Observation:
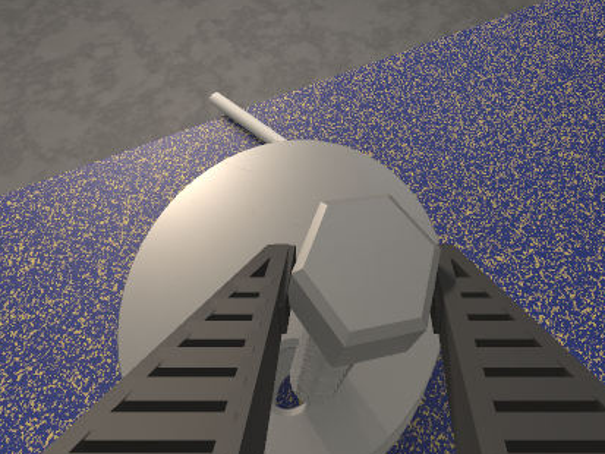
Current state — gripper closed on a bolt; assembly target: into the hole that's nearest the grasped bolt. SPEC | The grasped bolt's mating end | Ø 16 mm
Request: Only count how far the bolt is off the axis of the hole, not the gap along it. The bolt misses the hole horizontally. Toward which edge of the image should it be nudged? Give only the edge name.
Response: left
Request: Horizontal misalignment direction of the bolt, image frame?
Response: right
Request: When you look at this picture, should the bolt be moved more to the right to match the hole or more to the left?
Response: left
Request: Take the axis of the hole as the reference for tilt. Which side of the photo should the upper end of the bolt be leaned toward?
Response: The left.
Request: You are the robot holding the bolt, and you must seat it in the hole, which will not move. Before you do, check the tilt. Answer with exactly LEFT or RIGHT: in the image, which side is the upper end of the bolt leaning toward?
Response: RIGHT
